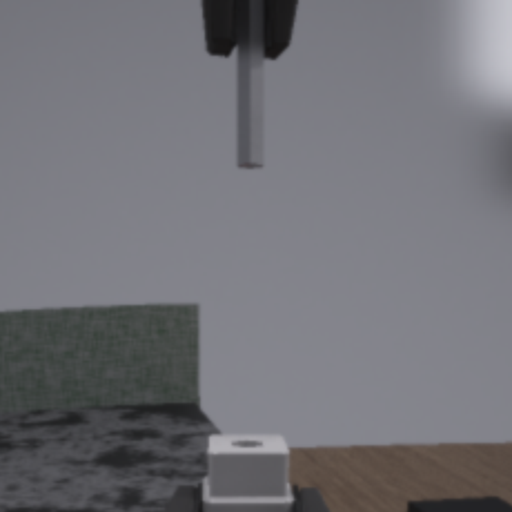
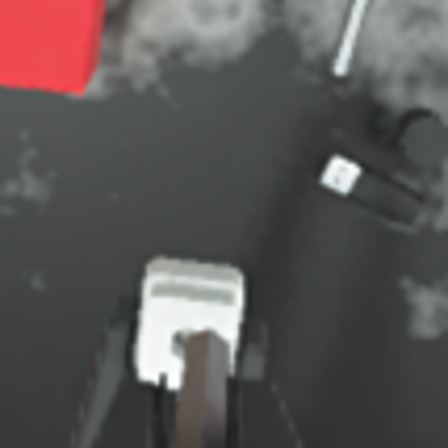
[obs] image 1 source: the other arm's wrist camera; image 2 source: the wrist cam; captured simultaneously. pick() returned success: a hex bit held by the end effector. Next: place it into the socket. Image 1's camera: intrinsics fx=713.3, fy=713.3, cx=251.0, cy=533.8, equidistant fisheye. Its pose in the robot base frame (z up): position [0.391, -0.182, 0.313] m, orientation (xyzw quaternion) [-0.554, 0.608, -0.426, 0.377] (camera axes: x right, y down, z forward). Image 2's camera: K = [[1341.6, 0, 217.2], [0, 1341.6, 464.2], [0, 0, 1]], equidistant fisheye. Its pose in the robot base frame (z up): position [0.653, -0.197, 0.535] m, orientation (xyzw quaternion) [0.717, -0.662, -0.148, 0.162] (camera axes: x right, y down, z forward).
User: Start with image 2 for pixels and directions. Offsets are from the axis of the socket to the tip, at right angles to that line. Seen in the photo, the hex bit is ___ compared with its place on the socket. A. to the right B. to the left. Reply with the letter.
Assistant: A
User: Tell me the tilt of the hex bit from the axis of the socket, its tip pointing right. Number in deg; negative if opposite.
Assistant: 1
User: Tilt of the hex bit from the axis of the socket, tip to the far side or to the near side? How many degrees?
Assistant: Near side, 2°
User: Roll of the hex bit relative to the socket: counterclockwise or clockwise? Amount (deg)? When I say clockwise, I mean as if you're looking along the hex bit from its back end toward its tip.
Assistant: Can't tell exactly from this view: probably between 7° clockwise and 21° counterclockwise. I'd look again from closer, or from another side.
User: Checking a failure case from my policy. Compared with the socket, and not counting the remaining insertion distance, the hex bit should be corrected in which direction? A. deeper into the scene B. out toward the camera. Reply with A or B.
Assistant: A
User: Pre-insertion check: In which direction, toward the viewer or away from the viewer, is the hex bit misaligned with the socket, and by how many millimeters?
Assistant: Toward the viewer, 24.3 mm
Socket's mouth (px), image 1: (247, 443)
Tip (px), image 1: (250, 167)
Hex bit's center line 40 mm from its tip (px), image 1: (250, 26)
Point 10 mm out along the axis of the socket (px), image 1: (247, 402)
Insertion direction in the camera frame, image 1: [-0.01, 0.94, 0.34]
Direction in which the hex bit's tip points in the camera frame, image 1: [0.00, 0.93, 0.38]
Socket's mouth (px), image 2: (187, 345)
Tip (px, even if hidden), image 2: (206, 348)
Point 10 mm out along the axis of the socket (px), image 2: (186, 361)
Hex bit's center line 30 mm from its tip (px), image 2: (200, 432)
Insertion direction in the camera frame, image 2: [0.00, -0.42, 0.91]
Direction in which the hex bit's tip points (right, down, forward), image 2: [0.02, -0.45, 0.89]
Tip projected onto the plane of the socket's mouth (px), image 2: (208, 232)
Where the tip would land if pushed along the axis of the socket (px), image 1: (247, 423)
